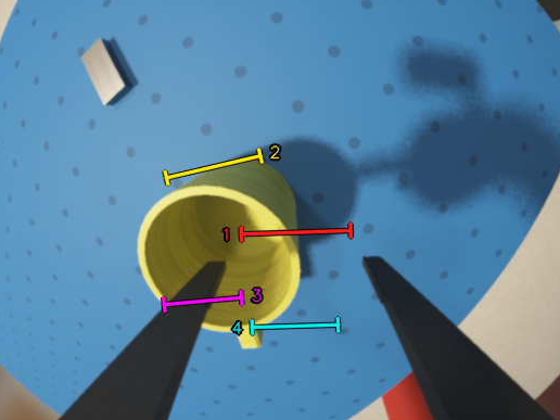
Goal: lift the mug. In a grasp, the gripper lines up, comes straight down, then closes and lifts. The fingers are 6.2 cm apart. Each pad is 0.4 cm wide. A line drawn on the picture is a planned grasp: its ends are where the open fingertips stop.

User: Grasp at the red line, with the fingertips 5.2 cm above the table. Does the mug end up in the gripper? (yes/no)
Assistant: yes
